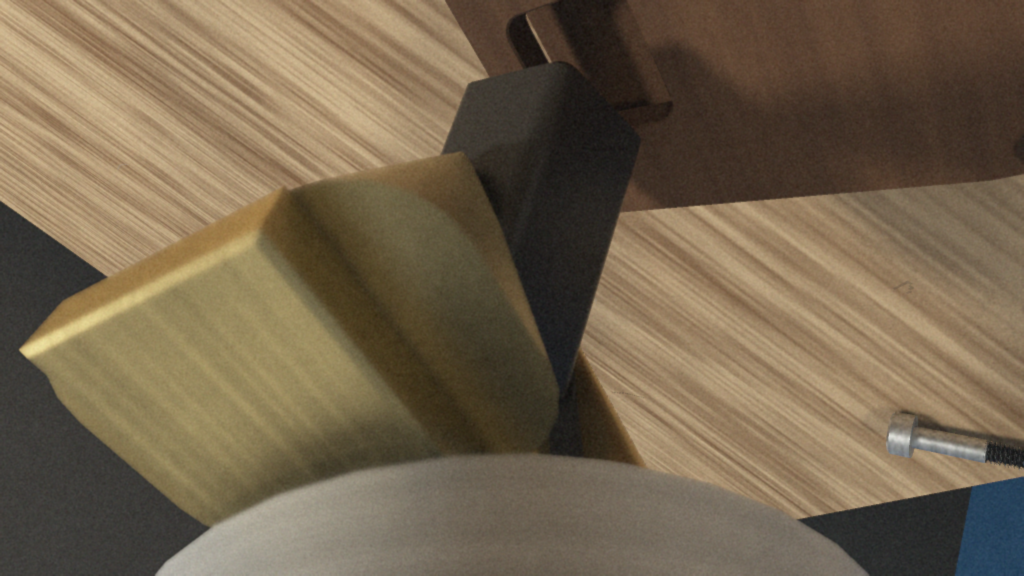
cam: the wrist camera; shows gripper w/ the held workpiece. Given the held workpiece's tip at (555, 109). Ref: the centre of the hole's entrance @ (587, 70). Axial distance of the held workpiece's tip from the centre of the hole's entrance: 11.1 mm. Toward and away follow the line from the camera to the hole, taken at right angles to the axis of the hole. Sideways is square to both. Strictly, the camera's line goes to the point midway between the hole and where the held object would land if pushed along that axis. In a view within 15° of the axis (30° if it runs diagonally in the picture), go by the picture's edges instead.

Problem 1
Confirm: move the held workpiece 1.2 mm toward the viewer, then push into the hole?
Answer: No. Tilt the held workpiece's back end 17° to the left and 13° toward the viewer, pivoting on its tip. Then make that move, and push it straight in.
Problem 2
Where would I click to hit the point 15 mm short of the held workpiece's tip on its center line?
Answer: (529, 186)
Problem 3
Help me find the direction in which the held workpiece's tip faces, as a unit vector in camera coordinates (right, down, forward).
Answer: [0.31, -0.91, 0.27]
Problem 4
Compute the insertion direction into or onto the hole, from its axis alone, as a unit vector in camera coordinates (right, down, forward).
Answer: [0.49, -0.70, 0.51]
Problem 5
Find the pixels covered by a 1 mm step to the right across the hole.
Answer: 5.7
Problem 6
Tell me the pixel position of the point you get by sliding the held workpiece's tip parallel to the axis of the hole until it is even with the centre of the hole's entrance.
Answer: (583, 73)
